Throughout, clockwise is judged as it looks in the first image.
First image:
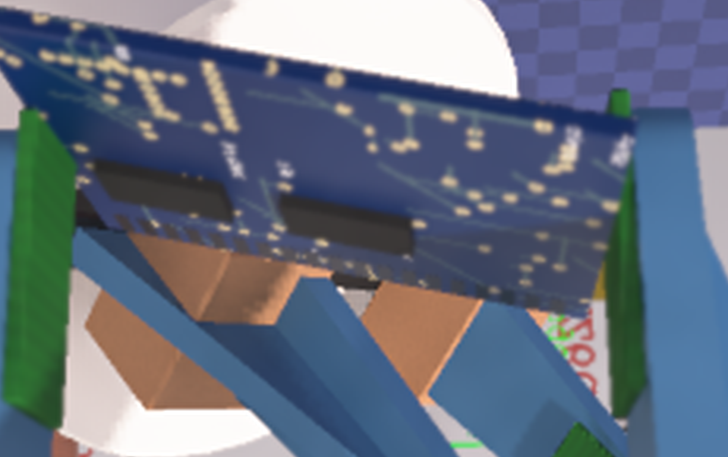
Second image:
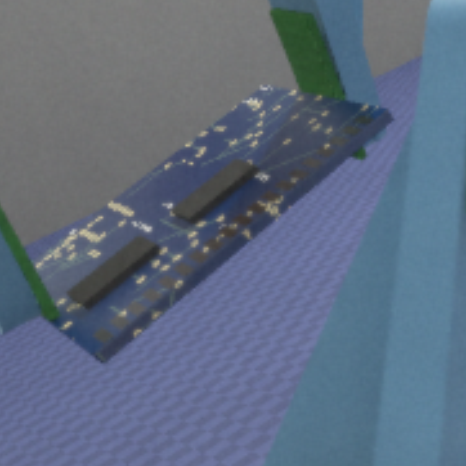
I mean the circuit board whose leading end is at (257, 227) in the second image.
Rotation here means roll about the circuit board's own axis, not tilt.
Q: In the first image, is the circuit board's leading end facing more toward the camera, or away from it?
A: Away

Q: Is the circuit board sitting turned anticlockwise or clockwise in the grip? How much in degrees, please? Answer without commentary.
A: Clockwise, 13°
